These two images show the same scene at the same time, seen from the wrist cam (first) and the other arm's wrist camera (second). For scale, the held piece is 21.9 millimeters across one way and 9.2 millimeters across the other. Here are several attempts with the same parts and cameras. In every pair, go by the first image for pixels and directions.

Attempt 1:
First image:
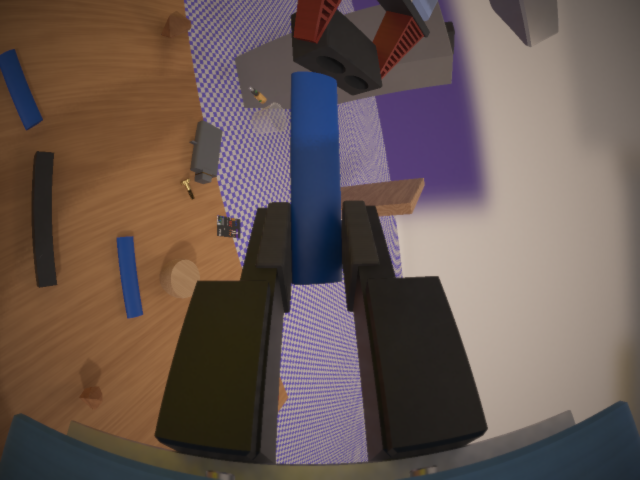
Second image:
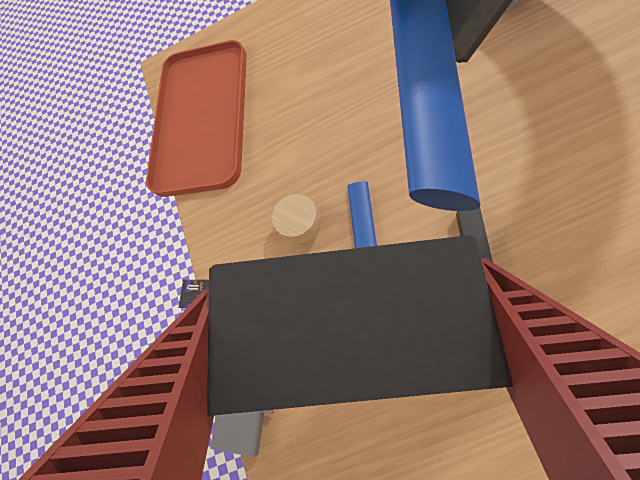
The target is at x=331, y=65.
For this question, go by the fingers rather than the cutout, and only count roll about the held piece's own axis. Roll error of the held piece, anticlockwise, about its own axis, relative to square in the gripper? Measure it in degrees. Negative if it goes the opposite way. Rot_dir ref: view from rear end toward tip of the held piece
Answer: -23
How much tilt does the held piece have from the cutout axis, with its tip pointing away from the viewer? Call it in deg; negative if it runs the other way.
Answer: 4
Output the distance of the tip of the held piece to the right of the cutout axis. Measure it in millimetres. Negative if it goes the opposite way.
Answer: -8.5
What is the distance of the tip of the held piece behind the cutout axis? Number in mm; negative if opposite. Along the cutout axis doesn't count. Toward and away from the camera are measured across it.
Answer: -12.1

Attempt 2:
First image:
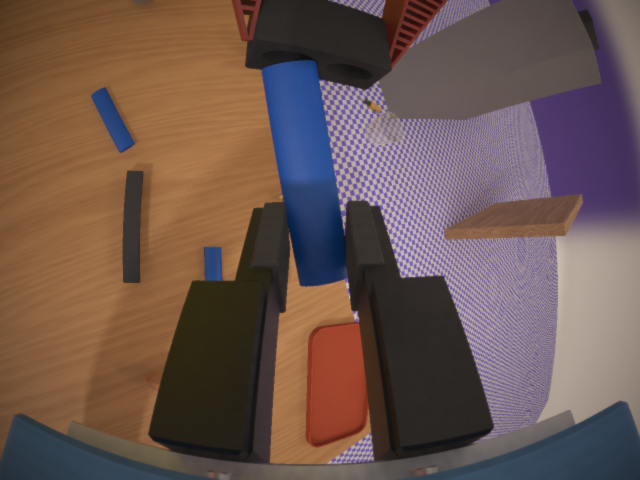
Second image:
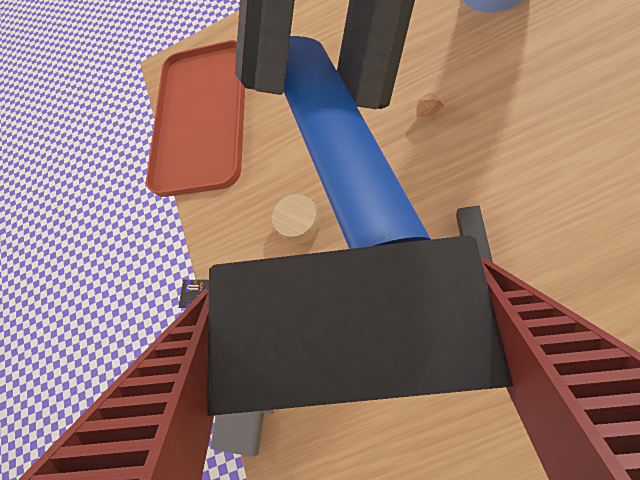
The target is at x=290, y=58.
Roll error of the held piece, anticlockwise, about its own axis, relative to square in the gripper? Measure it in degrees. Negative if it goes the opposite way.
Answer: -6
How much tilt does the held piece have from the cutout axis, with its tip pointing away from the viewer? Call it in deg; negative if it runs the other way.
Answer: -14
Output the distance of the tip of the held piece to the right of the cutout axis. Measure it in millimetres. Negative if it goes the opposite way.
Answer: -0.6
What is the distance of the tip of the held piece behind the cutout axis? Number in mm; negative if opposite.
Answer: 1.8

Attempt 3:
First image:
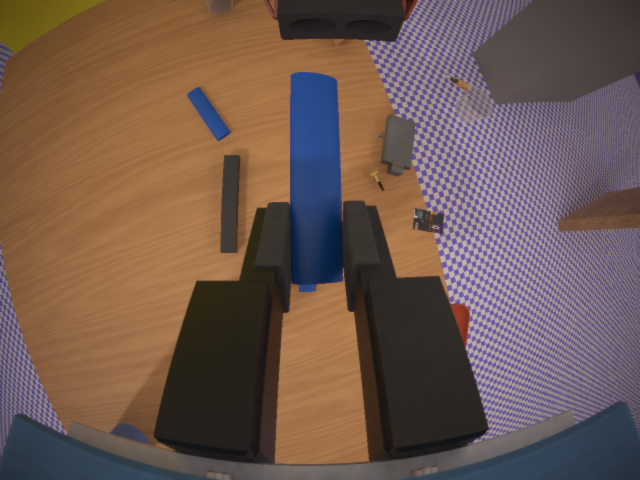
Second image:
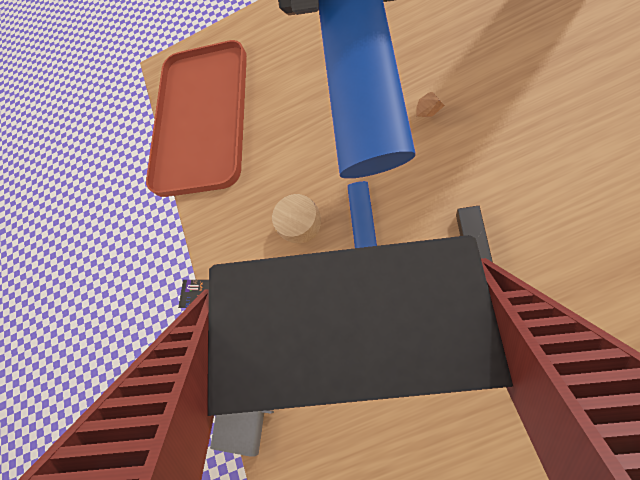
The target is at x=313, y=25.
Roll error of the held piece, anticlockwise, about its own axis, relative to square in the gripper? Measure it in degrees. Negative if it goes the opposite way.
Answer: -19
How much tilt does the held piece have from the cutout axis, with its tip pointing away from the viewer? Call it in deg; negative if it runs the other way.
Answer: 0
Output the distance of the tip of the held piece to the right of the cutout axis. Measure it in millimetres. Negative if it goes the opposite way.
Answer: 0.2
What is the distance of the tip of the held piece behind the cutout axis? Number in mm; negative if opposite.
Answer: 5.5
